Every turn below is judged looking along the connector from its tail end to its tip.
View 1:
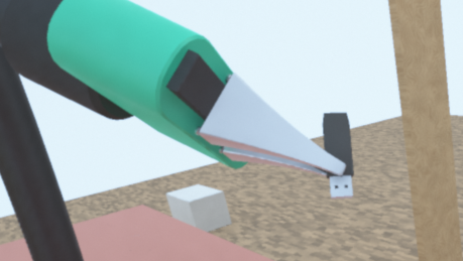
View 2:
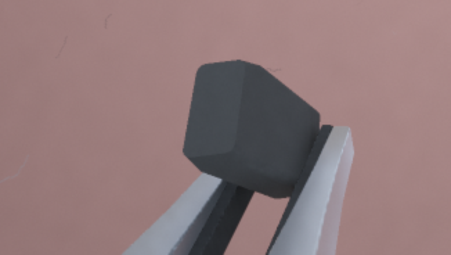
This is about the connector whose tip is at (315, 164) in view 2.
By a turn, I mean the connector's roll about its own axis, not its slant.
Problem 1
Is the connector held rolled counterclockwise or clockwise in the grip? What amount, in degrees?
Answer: counterclockwise, 9°
